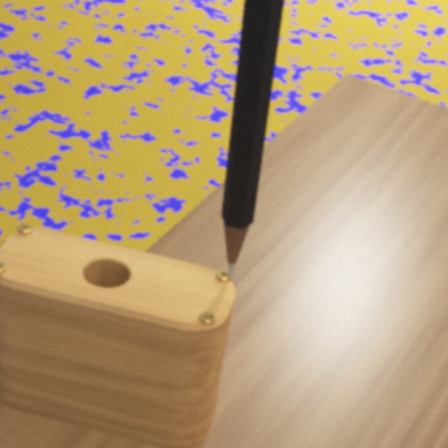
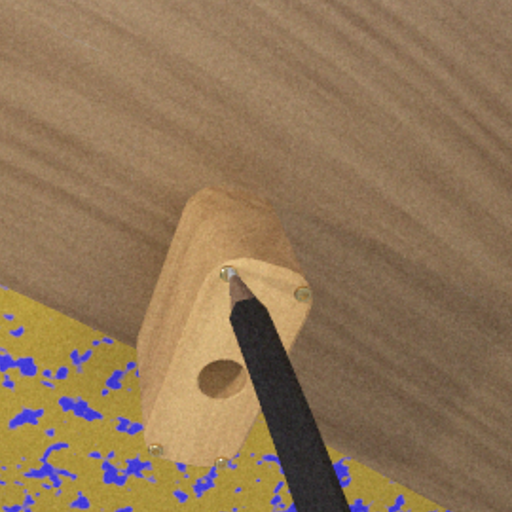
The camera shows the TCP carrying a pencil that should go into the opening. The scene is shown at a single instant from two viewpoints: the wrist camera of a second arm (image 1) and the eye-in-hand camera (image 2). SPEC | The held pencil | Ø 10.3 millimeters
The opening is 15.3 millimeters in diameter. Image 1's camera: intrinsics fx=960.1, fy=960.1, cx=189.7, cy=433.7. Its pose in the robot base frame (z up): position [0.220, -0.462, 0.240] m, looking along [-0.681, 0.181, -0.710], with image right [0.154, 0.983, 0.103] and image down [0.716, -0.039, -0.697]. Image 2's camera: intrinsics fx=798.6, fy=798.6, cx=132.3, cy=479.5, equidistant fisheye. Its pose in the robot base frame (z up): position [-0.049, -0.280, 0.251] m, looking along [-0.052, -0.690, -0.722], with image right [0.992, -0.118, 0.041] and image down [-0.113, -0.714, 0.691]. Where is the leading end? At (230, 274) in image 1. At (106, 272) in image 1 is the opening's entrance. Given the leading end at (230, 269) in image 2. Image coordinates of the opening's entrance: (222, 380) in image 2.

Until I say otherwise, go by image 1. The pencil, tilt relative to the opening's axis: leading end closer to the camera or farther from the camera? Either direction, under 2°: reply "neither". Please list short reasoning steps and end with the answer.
Leading end at (230, 274)
50 mm back along its center line: (247, 138)
If it were straight, that would be at (253, 132)
The difference has a component of 6.7 px closer to the camera
At about 1.72 px/mm, that's 6.7 / 1.72 = 3.9 mm
Its tail end leans asin(3.9 / 50) = 4° that way, so its leading end points farther from the camera
Answer: Farther
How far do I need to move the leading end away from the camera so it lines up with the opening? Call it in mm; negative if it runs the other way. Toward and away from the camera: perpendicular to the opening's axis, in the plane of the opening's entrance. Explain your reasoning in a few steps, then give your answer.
Image 1: leading end at (230, 274), opening at (106, 272)
Image 2: leading end at (230, 269), opening at (222, 380)
Let g be the gap along the axis, d the offset away from image 1's camera, and s the offset to the right in image 1
s ≈ 39.9 mm
In image 1 it looks 2.0 mm out along the axis: 0.81 g + 0.59 d - 0.05 s = 2.0
In image 2 it looks 8.7 mm across the axis (right is positive): -0.95 d + 0.32 s = 8.7
Solving: g = 1.8 mm, d = 4.3 mm
Answer: -4.3
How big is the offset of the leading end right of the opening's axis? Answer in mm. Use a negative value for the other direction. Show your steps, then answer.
Leading end at (230, 274), opening at (106, 272)
Gap along the axis ≈ 1.7 mm
Pushed straight in, it lands at (229, 278)
Its miss has a component of 123.4 px right
Scale that way ≈ 3.1 px/mm
Offset = 123.4 / 3.1 = 39.8 mm
Answer: 39.8
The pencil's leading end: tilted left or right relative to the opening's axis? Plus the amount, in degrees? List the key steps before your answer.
Leading end at (230, 274)
50 mm back along its center line: (247, 138)
If it were straight, that would be at (253, 132)
The difference has a component of 6.3 px left
At about 3.49 px/mm, that's 6.3 / 3.49 = 1.8 mm
Its tail end leans asin(1.8 / 50) = 2° that way, so its leading end points right
Answer: Right, 2°
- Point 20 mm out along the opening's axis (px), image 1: (108, 218)
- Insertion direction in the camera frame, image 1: [-0.10, 0.70, 0.71]
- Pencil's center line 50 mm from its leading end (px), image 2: (275, 382)
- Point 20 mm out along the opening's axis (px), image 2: (231, 422)
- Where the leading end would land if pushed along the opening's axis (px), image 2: (229, 266)
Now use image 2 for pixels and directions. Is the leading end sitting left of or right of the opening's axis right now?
Right
